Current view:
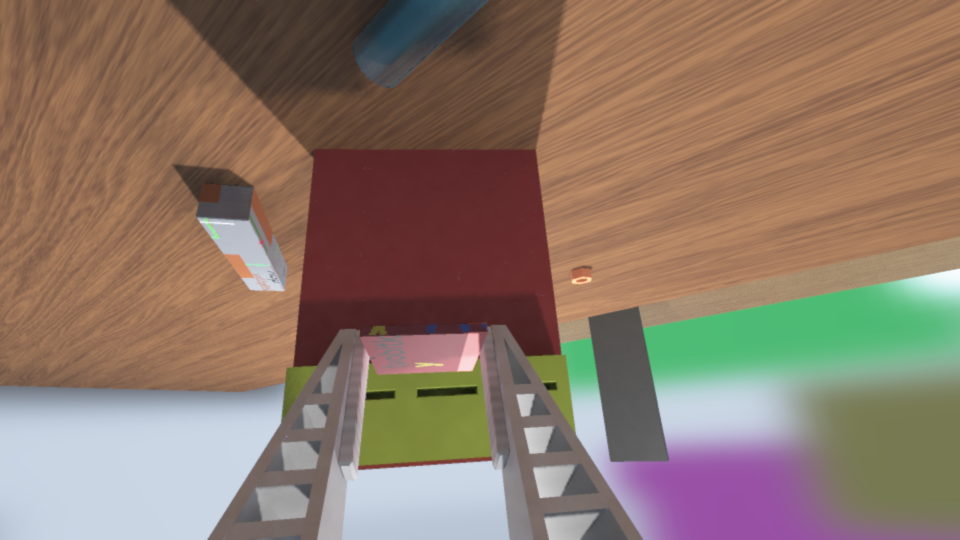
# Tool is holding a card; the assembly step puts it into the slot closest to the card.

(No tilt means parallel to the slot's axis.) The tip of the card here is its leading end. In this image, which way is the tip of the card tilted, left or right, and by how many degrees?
Left, 2 degrees
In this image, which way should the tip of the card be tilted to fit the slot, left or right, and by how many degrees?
Right, 2 degrees
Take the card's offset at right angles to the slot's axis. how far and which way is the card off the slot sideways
6.1 mm left
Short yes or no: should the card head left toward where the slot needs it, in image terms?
No
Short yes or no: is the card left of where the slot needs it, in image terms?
Yes
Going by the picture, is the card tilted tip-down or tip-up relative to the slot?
tip-down
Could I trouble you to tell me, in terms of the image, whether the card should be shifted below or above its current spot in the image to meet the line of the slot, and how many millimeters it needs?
Above, 0.7 mm
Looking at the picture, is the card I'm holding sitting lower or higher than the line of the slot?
lower
